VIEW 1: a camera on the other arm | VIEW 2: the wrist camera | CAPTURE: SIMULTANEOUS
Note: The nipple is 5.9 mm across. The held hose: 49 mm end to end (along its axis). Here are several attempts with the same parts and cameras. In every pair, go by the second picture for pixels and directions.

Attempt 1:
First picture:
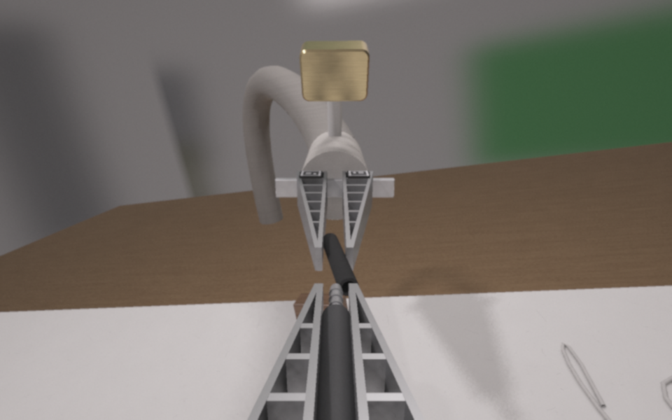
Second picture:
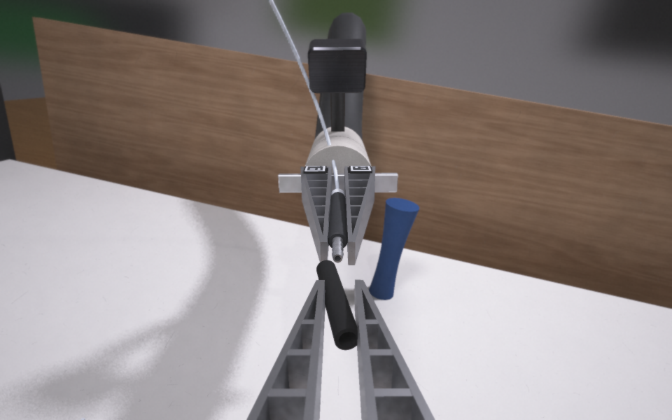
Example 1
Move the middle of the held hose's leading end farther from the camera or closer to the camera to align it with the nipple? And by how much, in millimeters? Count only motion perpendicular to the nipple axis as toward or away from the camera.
closer, 2.8 mm
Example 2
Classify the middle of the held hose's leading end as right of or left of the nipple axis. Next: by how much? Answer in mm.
left, 5.4 mm
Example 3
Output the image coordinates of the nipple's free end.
[337, 258]

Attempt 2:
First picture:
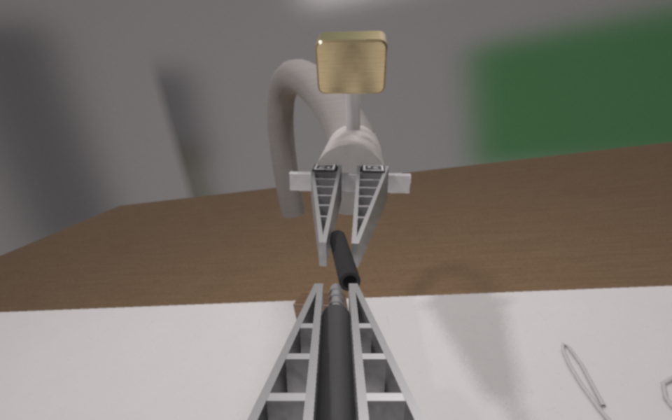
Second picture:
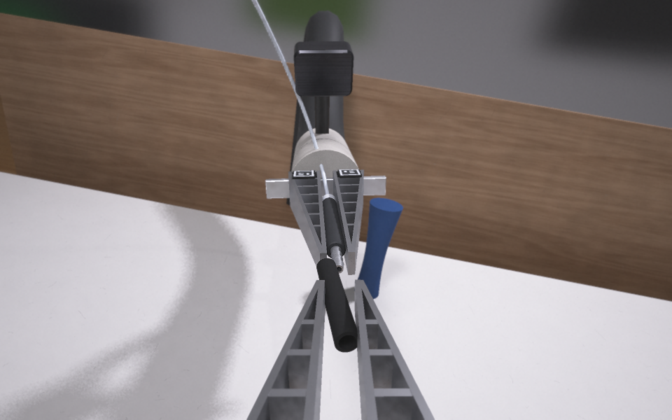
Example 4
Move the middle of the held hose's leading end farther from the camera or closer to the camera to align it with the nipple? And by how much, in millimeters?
farther, 3.0 mm
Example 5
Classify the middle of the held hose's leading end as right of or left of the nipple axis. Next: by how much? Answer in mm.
left, 5.7 mm
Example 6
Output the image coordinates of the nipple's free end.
[338, 269]

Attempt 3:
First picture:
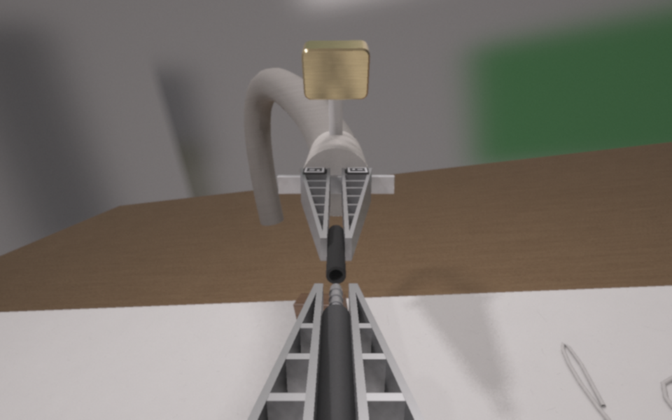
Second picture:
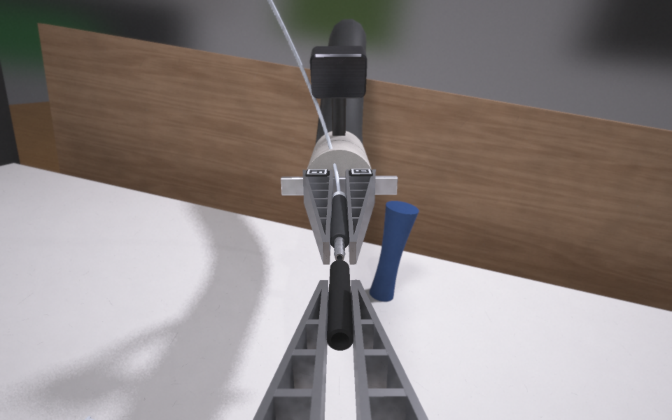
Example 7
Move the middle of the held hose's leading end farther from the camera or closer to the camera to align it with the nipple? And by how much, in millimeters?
0.0 mm
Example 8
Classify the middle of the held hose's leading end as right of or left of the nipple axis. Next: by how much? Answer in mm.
0.0 mm
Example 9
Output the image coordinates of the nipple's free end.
[339, 257]

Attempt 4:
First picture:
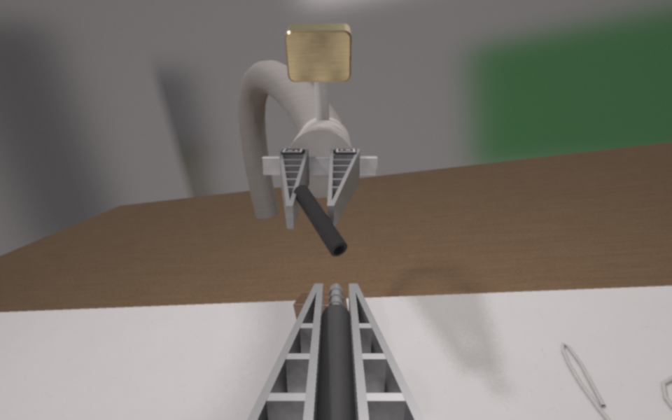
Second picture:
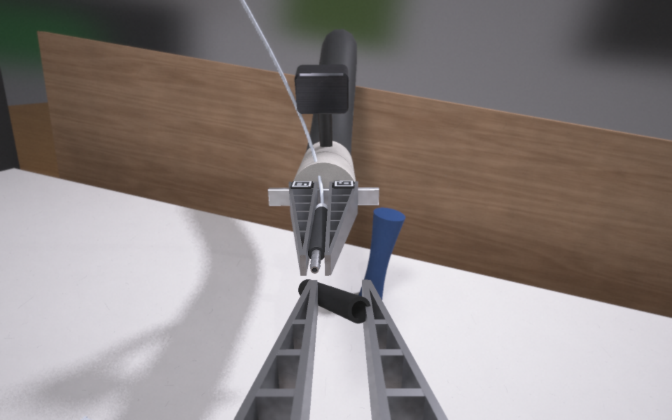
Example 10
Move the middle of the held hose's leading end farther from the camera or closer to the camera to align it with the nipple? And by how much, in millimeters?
farther, 4.7 mm
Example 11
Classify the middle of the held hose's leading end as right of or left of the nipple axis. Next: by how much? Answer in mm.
left, 2.4 mm
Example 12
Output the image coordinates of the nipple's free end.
[314, 269]

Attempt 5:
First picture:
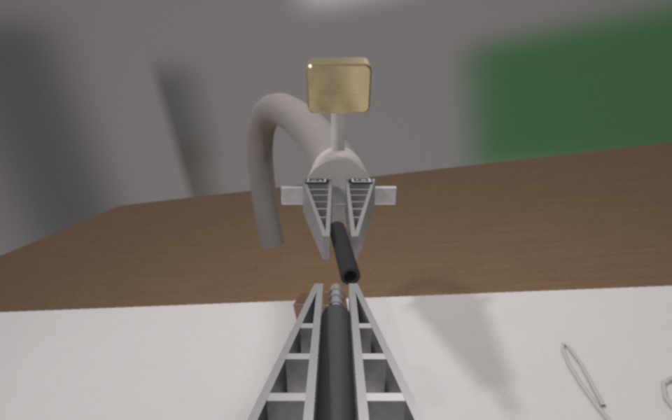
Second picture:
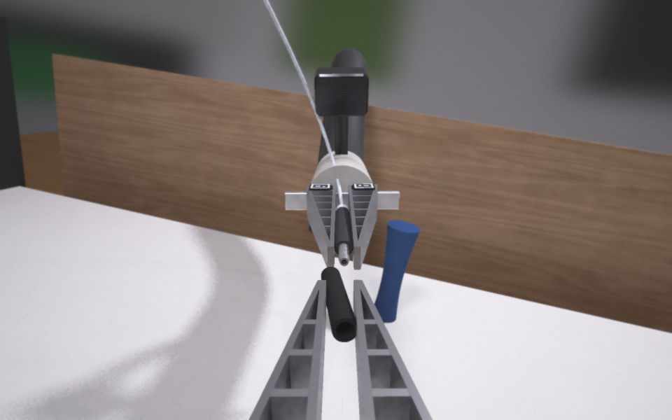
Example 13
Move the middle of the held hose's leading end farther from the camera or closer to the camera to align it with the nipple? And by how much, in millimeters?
closer, 1.6 mm
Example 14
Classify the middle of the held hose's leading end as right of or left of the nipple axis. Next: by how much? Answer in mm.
left, 6.7 mm
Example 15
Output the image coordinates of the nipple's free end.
[344, 262]

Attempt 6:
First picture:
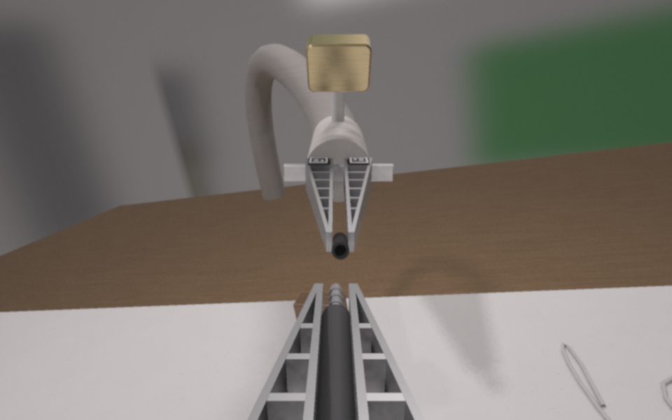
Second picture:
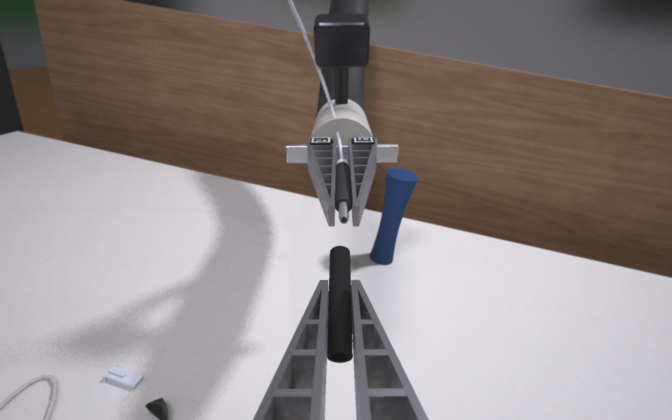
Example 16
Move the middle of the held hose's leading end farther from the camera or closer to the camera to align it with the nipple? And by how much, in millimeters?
farther, 0.9 mm
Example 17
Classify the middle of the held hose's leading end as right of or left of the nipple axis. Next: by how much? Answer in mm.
left, 2.3 mm
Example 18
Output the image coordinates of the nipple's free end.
[343, 220]
